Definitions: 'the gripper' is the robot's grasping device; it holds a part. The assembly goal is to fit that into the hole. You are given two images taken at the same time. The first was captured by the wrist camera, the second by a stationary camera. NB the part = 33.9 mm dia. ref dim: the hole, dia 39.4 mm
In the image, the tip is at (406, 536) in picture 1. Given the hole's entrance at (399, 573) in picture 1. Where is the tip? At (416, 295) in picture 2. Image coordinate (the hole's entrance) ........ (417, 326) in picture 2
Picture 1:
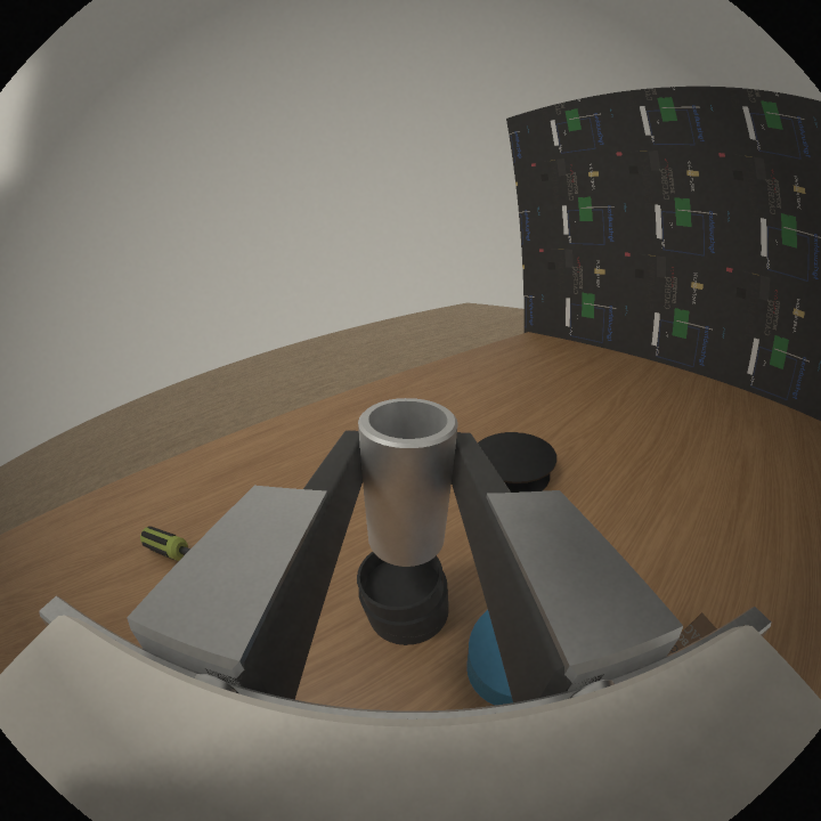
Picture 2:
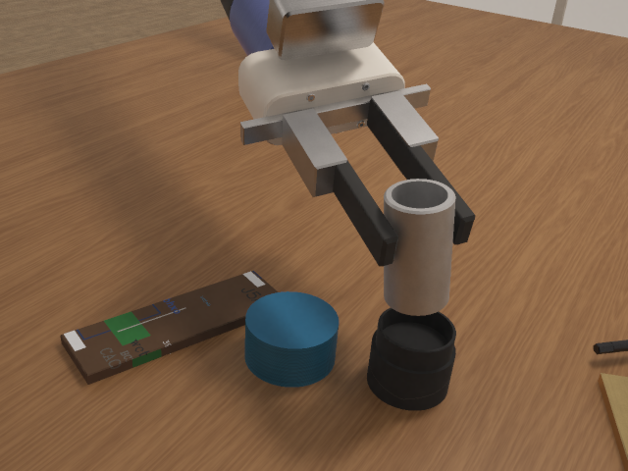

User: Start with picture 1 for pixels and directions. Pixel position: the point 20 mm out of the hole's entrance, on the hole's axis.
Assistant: (393, 548)

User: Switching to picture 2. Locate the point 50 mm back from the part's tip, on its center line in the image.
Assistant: (418, 212)

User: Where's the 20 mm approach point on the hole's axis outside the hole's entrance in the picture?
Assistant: (422, 296)

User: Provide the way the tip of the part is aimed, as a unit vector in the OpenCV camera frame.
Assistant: [0.05, 0.84, 0.53]

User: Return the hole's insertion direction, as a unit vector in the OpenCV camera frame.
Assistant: [-0.07, 0.86, 0.50]

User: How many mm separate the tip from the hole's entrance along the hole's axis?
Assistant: 24.5 mm

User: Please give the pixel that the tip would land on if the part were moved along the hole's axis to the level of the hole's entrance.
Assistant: (409, 332)

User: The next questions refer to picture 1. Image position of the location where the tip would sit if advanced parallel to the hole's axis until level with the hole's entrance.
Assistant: (412, 567)

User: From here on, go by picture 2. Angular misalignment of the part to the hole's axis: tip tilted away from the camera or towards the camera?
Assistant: Away

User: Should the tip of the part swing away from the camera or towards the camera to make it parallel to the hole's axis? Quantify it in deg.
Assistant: Towards, 3.5 degrees

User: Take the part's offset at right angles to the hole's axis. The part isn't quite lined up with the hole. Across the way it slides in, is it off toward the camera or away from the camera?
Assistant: toward

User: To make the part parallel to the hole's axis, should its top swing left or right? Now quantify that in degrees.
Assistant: Right, 6.3 degrees

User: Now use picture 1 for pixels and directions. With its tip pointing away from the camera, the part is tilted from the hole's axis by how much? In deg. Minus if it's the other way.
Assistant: 2.1

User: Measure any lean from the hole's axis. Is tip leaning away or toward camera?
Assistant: away

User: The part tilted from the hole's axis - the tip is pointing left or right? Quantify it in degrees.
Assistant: Left, 6.9 degrees

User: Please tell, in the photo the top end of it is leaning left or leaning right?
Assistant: right
